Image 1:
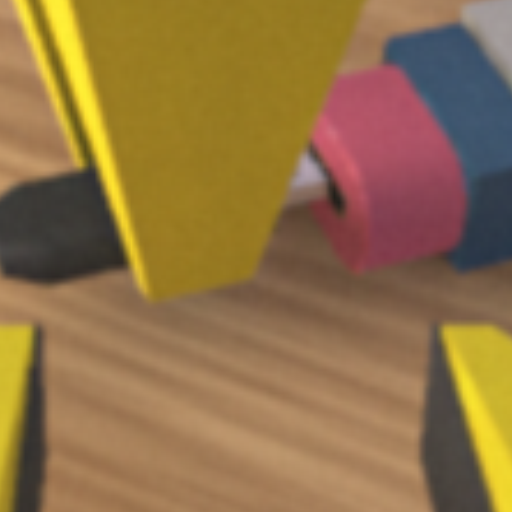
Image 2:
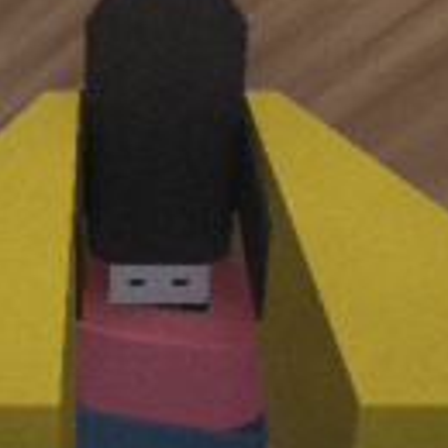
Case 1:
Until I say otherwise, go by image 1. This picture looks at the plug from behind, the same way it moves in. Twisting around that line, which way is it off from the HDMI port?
Counterclockwise.
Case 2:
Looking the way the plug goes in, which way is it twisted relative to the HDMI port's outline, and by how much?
Counterclockwise, 12°
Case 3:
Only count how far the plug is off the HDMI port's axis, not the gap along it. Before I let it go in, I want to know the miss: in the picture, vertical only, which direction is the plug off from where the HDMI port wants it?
Up
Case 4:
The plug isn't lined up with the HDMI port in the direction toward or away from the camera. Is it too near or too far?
Too near
